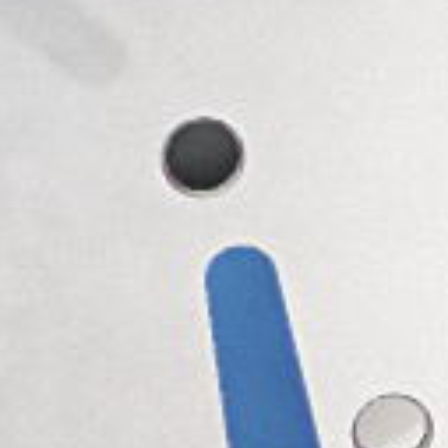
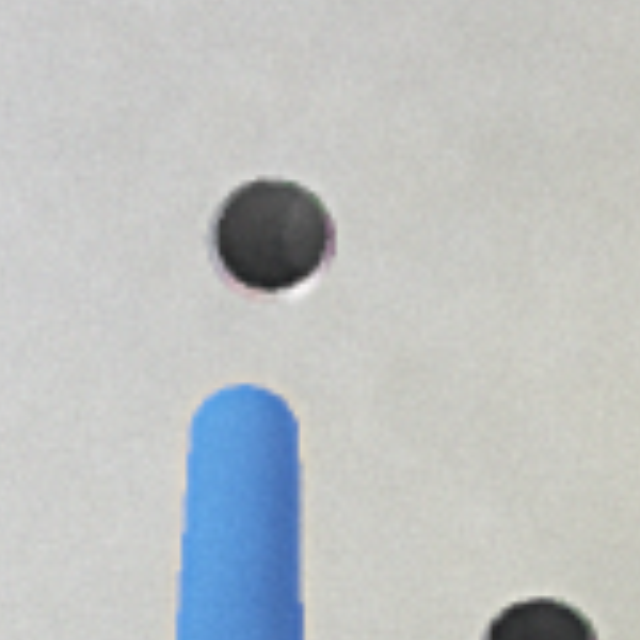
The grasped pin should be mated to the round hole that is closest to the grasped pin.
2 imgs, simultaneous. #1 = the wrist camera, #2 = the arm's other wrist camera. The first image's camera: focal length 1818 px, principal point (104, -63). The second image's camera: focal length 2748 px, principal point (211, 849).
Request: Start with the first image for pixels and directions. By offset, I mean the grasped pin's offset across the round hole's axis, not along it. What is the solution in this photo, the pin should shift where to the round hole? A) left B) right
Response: A

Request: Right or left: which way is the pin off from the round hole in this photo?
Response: It's off to the right.

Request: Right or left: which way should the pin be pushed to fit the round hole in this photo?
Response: It should be pushed to the left.
